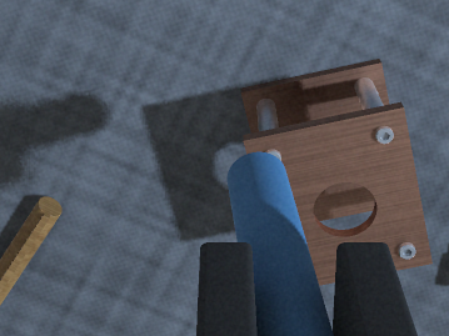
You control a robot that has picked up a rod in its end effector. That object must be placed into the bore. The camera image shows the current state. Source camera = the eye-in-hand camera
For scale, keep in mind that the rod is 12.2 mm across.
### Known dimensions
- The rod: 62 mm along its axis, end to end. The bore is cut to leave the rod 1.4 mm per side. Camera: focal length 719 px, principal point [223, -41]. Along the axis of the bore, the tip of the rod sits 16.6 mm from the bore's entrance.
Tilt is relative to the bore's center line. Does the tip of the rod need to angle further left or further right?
Further right
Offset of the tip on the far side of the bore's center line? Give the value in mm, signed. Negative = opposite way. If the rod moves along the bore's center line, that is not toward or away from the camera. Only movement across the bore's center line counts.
-23.4
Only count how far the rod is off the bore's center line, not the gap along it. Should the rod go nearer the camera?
No
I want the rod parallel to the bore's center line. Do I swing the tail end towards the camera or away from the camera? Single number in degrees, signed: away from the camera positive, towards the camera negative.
-5.0
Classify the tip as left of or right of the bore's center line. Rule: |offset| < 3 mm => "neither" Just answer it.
Left
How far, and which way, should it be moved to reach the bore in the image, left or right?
17.7 mm right
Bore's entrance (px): [345, 209]
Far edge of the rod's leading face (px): [261, 200]
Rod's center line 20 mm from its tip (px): [272, 247]
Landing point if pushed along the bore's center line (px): [253, 134]
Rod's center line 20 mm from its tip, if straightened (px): [261, 241]
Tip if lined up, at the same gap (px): [357, 258]
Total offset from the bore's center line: 29.4 mm
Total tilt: 7.0 degrees
